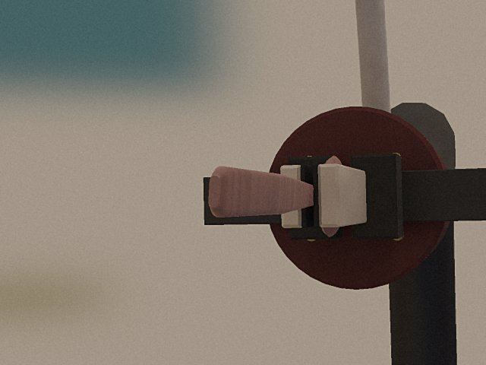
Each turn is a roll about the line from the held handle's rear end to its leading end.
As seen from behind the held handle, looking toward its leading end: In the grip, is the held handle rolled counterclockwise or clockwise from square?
Counterclockwise

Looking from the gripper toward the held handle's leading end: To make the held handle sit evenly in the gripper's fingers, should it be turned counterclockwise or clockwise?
Clockwise
